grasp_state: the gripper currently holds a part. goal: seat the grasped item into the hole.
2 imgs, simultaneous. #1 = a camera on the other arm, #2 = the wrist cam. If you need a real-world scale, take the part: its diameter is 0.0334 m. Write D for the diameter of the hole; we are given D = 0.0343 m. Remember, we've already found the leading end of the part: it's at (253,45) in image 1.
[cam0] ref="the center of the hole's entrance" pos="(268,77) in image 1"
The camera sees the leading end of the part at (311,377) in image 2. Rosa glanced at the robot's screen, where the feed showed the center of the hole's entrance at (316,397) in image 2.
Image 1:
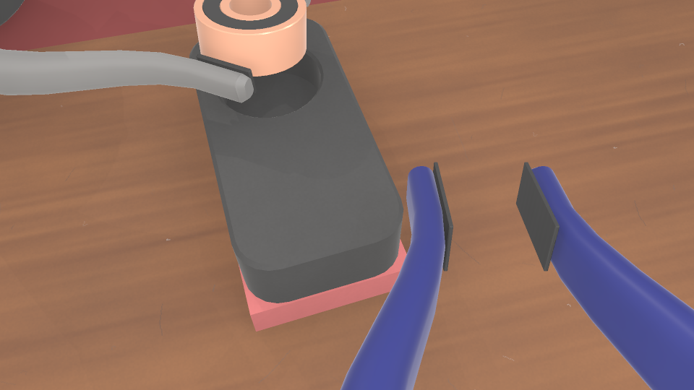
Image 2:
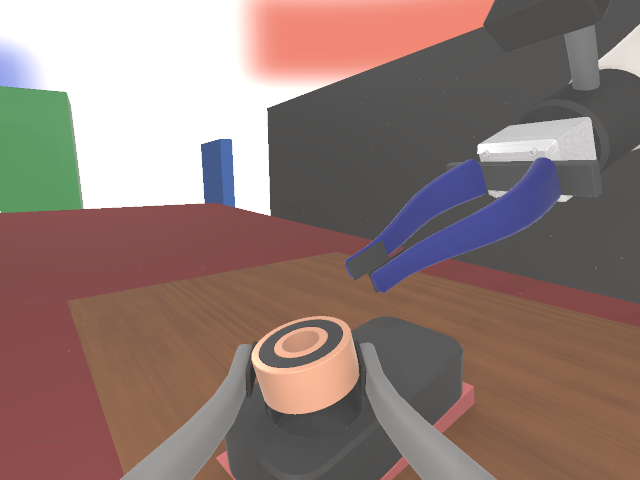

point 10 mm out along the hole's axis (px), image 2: (313,373)
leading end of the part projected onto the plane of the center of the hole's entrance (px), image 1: (258,72)
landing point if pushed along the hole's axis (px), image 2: (313,406)
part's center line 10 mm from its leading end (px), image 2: (303,351)
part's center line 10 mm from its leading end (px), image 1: (251,16)
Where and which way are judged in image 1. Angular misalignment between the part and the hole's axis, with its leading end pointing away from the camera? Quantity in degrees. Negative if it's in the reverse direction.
-8
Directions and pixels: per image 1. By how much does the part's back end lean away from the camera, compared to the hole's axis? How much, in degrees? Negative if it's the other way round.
8
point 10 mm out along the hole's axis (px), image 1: (264,54)
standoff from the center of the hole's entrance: 11.3 mm
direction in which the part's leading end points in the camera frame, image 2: [0.24, 0.94, 0.24]
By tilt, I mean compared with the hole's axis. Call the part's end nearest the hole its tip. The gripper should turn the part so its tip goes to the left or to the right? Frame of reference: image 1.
So the tip goes to the right.
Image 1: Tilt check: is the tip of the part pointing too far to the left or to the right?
left
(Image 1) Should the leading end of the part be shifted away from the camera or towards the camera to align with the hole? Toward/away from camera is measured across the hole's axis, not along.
towards
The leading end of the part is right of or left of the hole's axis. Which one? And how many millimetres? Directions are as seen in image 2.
left, 1.1 mm
